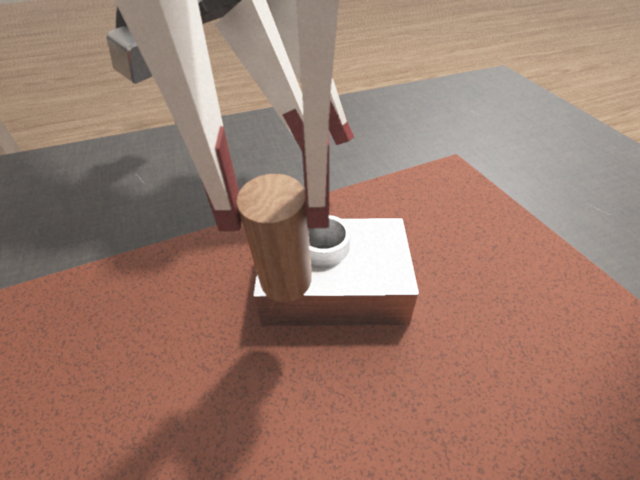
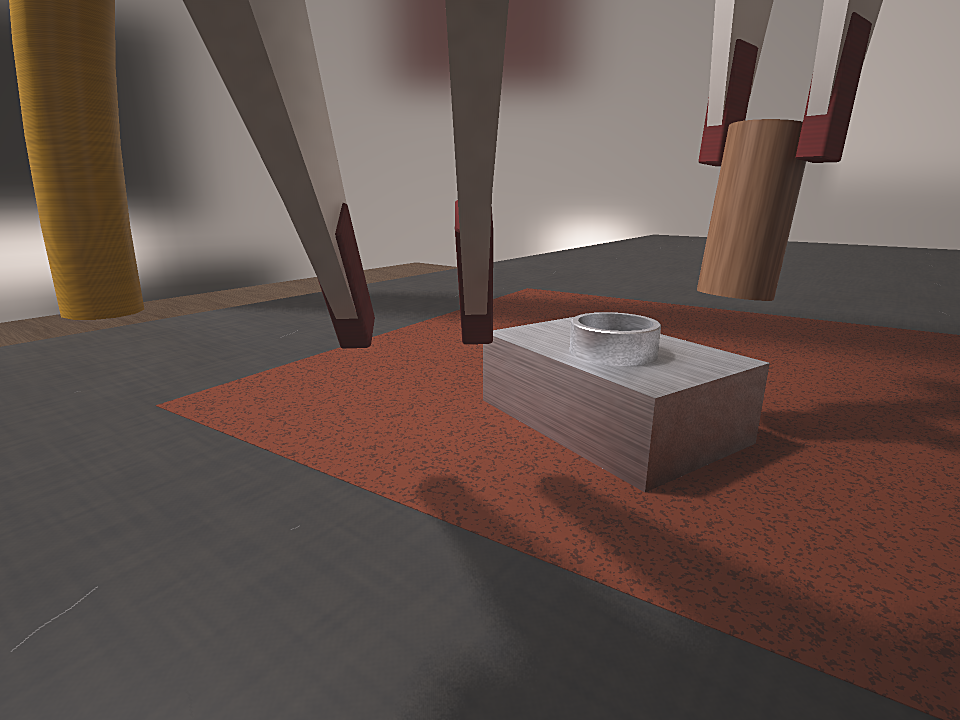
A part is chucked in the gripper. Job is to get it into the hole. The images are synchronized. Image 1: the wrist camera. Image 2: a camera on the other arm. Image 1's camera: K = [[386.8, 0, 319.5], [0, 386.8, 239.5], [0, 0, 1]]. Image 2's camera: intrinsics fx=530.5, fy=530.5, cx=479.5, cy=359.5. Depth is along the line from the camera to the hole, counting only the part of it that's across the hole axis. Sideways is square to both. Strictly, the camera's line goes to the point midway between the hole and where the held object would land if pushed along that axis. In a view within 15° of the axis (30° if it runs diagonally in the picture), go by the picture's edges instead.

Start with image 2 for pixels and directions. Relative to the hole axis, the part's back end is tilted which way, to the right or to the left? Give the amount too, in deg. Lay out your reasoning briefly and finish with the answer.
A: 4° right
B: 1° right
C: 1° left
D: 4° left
Leading end at [734, 294]
50 mm back along its center line: [765, 149]
If it were straight, that would be at [756, 147]
The difference has a component of 10.8 px to the right
At about 3.28 px/mm, that's 10.8 / 3.28 = 3.3 mm
Its back end leans asin(3.3 / 50) = 4° that way, so its leading end points to the left
Final answer: A
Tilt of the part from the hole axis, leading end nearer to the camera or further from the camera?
nearer
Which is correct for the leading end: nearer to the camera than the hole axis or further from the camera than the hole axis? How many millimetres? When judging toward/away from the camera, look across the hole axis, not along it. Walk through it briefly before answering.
Image 2: leading end at [734, 294], hole at [615, 321]
Image 1: leading end at [286, 279], hole at [324, 232]
Let g be the gap along the axis, d the offset away from image 2's camera, and s the offset to the right in image 2
s ≈ 39.3 mm
In image 2 it looks 12.4 mm out along the axis: 0.97 g + 0.23 d - 0.02 s = 12.4
In image 1 it looks -22.4 mm out along the axis: 0.71 g - 0.57 d - 0.41 s = -22.4
Solving: g = 8.5 mm, d = 21.6 mm
Final answer: further, 21.6 mm
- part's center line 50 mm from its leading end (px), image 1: [273, 209]
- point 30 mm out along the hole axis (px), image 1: [323, 192]
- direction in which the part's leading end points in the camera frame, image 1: [0.03, 0.62, 0.78]
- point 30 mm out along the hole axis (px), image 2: [622, 236]
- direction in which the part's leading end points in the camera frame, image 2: [-0.09, 0.96, 0.26]
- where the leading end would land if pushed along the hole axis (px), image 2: [730, 317]
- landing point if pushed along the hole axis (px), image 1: [287, 289]
